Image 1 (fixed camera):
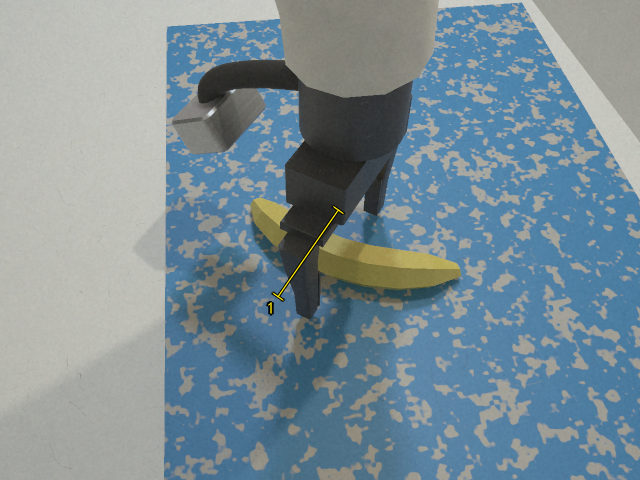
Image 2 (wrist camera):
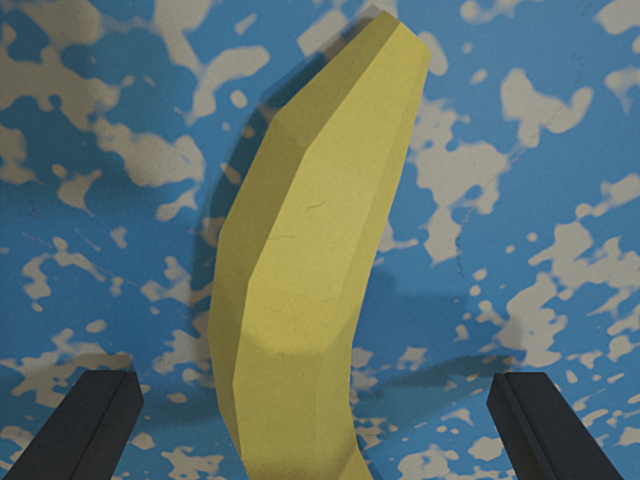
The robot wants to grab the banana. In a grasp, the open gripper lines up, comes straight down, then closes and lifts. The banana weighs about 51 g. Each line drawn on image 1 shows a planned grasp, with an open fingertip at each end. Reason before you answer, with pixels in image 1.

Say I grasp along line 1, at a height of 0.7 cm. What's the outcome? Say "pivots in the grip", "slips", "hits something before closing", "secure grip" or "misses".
Open fingertips: [278, 296] and [338, 210]
Way in: clear.
The fingers overlap it by 1.7 cm from their tips.
Width at the pads: 2.7 cm
Once gripped, the pads press on it about 5° from head-on.
Weight: about 51 g
Center of mass: [341, 251], 1.9 cm horizontally from the middle of where it's gripped
The pads can hold that.
Answer: secure grip
